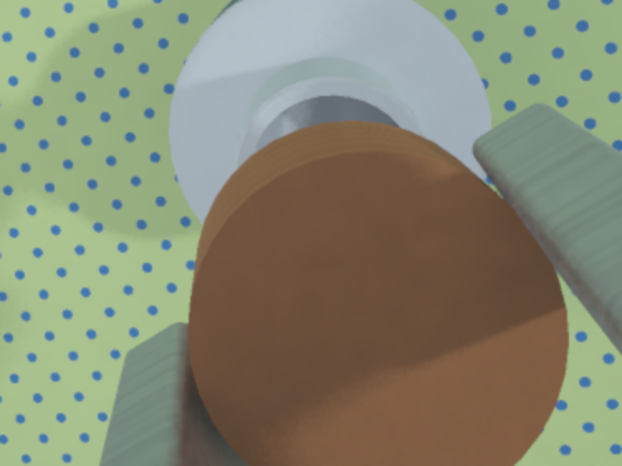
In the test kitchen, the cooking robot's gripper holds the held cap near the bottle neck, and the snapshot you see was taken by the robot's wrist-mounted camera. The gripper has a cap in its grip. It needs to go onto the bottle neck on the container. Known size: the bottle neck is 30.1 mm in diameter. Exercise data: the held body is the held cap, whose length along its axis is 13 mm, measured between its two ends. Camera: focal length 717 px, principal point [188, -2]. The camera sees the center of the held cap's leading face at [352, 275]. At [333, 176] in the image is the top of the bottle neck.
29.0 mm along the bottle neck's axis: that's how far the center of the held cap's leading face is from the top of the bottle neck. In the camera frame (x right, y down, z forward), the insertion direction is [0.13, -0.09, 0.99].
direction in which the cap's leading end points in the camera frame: [0.07, -0.05, 1.00]
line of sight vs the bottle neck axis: 19°
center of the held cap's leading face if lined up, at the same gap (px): [351, 266]
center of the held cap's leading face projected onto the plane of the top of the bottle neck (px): [334, 183]
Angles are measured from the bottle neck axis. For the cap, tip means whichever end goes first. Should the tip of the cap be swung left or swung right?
It should be swung right.
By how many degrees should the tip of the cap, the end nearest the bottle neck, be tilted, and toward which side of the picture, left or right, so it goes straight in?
4° to the right
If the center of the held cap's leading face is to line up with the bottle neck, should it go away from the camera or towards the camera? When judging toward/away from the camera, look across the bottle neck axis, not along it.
towards
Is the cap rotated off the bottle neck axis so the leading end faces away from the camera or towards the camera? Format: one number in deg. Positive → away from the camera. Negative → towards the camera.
2
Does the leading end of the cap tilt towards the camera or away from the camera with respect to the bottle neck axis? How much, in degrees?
away, 2°
